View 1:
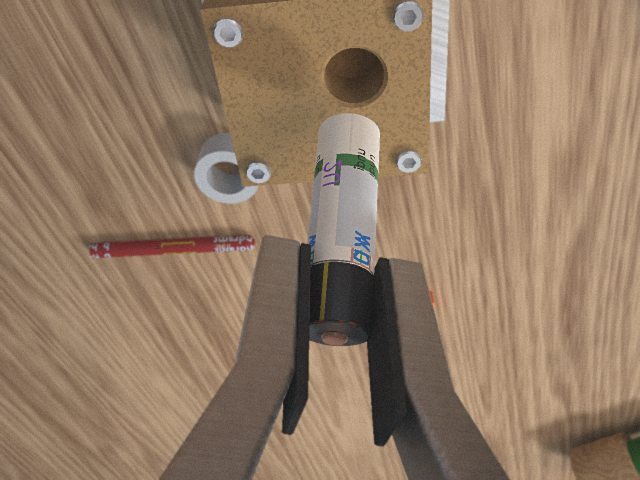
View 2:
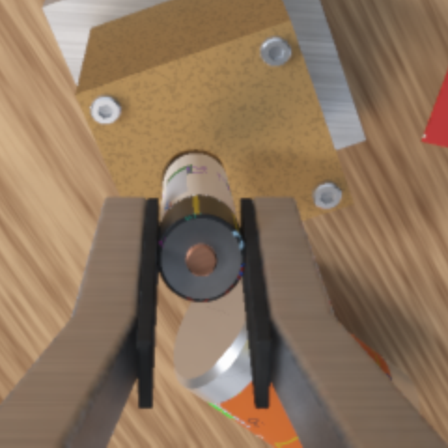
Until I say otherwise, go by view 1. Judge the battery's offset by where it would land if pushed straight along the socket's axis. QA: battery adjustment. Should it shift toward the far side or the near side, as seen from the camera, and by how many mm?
Near side, 6.6 mm
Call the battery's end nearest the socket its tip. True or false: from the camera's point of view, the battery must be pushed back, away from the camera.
False
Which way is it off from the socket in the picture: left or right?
Left
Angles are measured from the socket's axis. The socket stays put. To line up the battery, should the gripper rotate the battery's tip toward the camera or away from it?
Rotate the tip 18° away from the camera.
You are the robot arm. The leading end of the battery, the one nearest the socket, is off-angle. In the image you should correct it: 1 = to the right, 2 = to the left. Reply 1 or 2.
2
